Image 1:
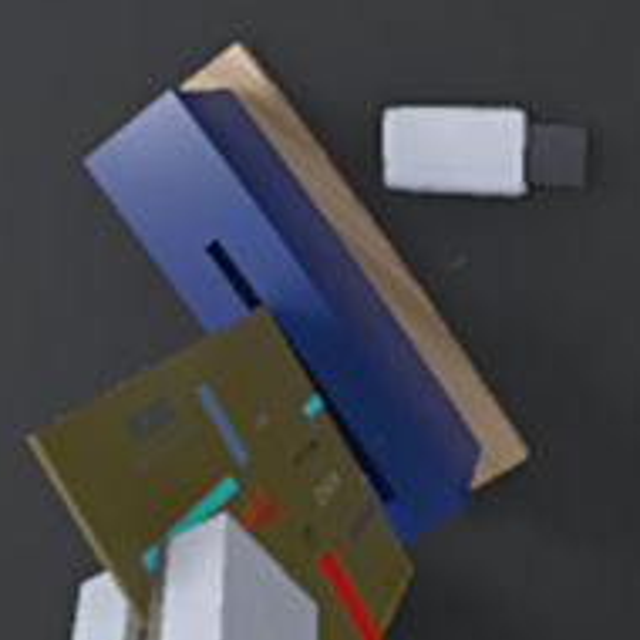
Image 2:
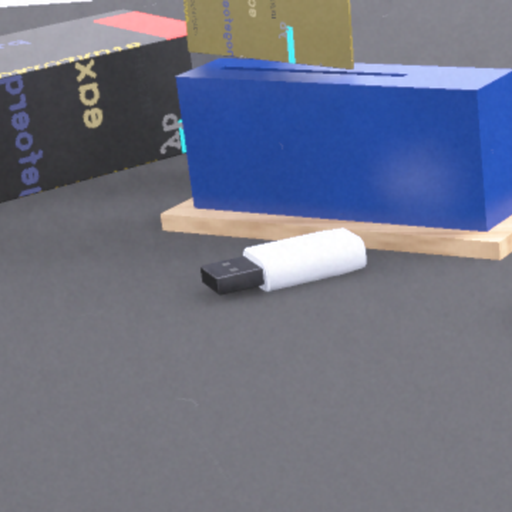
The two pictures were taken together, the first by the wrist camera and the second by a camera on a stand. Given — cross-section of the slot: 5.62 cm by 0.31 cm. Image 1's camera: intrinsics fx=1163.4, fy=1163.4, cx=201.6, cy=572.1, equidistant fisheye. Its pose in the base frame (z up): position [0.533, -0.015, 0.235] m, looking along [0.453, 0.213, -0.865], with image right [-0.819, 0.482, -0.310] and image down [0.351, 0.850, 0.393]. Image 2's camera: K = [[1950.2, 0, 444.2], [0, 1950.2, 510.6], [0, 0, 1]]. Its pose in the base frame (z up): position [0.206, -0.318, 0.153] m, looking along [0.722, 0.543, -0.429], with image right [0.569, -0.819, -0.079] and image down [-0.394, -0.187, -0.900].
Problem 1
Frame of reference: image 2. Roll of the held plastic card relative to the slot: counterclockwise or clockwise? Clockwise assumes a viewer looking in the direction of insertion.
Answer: Clockwise
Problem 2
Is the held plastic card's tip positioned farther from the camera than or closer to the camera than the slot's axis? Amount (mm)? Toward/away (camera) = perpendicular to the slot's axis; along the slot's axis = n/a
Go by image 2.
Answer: Farther, 7.8 mm
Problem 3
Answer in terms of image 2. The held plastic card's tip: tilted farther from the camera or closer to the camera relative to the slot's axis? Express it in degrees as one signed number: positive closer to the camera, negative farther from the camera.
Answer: -1
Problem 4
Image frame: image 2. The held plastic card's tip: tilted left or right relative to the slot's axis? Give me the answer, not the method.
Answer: Left
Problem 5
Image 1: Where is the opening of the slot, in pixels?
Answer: (303, 373)
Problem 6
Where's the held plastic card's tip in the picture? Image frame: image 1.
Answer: (339, 439)
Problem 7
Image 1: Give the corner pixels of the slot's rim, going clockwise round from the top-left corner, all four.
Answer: (203, 248), (217, 238), (399, 498), (385, 506)
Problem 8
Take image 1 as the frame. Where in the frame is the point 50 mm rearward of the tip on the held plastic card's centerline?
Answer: (254, 536)
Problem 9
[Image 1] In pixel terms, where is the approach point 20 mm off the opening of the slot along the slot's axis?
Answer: (274, 403)
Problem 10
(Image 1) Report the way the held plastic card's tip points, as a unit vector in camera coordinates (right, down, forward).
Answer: [0.34, -0.37, 0.87]
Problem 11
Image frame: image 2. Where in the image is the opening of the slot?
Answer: (311, 71)
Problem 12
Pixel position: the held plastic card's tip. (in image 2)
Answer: (269, 60)
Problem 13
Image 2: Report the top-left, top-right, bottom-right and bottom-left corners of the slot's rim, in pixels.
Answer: (218, 69), (224, 66), (408, 73), (402, 76)
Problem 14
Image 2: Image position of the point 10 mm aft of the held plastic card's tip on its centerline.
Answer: (266, 22)
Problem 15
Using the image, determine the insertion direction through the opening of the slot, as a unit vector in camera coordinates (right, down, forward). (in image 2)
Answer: [0.08, 0.90, 0.43]
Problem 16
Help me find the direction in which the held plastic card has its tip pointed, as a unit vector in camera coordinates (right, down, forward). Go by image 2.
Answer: [0.04, 0.90, 0.44]
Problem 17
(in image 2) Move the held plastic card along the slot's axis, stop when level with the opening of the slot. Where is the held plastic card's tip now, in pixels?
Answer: (270, 69)
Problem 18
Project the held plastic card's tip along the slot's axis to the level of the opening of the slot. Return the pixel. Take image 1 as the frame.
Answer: (342, 436)
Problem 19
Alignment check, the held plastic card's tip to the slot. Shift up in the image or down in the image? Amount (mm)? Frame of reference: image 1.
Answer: Up, 10.8 mm
